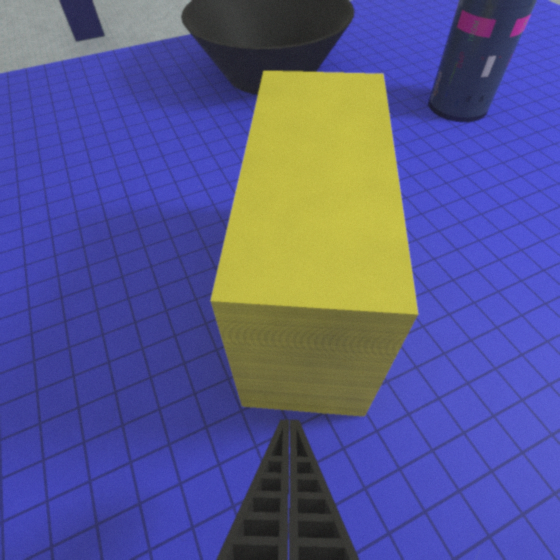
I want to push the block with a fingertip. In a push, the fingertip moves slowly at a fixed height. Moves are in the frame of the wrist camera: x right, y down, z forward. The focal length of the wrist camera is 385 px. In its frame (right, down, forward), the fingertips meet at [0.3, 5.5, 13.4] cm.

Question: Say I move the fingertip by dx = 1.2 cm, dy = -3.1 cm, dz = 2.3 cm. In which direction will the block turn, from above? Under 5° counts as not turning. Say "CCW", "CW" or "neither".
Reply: neither
